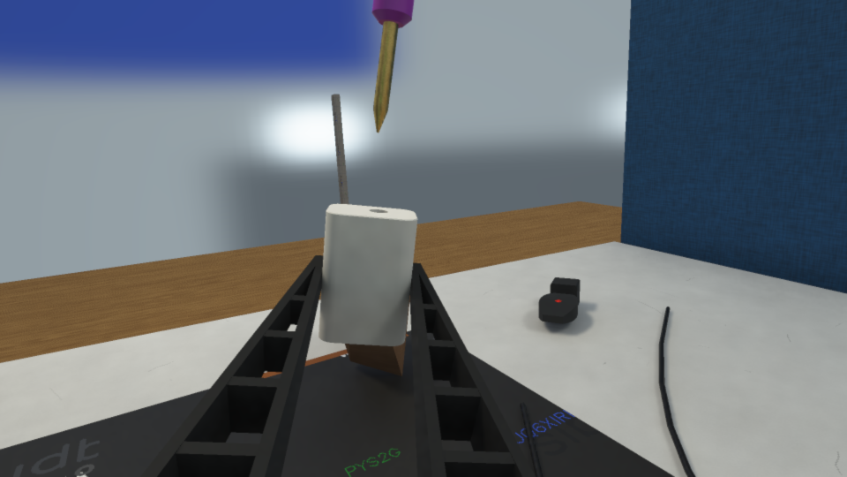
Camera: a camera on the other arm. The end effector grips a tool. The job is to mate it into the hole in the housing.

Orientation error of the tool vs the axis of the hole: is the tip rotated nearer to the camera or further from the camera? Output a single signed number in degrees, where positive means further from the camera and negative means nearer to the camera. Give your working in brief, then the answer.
Tip at [377, 132]
30 mm back along its center line: [391, 20]
If it were straight, that would be at [387, 17]
The difference has a component of 2.2 px further from the camera
At about 0.8 px/mm, that's 2.2 / 0.8 = 2.8 mm
Its tail end leans asin(2.8 / 30) = 5° that way, so its tip points nearer to the camera
=> -5
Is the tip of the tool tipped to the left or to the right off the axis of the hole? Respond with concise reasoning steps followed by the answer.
Tip at [377, 132]
30 mm back along its center line: [391, 20]
If it were straight, that would be at [387, 17]
The difference has a component of 4.4 px to the right
At about 3.75 px/mm, that's 4.4 / 3.75 = 1.2 mm
Its tail end leans asin(1.2 / 30) = 2° that way, so its tip points to the left
=> Left
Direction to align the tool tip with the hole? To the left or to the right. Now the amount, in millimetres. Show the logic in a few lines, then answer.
Tip at [377, 132], hole at [378, 211]
Gap along the axis ≈ 21.9 mm
Pushed straight in, it lands at [371, 209]
Its miss has a component of 7.4 px to the left
Scale that way ≈ 3.48 px/mm
Offset = 7.4 / 3.48 = 2.1 mm
=> 2.1 mm right
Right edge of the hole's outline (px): [388, 211]
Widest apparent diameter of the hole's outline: 19 px
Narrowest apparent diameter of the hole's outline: 3 px
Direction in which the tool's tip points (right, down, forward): [-0.14, 0.98, 0.13]
